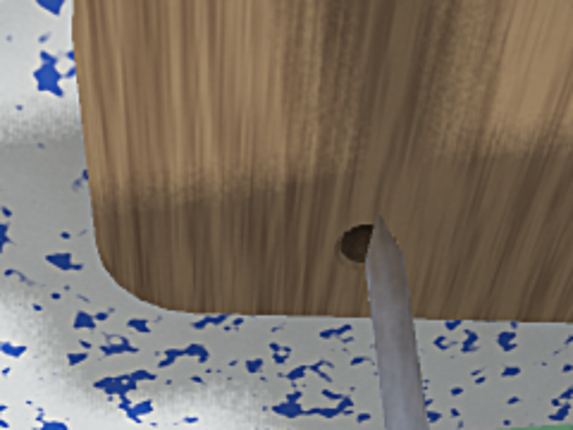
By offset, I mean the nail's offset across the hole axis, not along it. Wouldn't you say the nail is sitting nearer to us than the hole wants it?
Yes
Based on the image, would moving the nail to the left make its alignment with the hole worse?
No
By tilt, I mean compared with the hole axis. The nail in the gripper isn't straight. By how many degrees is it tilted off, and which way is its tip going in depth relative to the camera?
4°, tip toward the camera
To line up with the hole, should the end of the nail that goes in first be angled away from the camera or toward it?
away
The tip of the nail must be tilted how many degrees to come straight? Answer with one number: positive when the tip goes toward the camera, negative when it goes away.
-4°
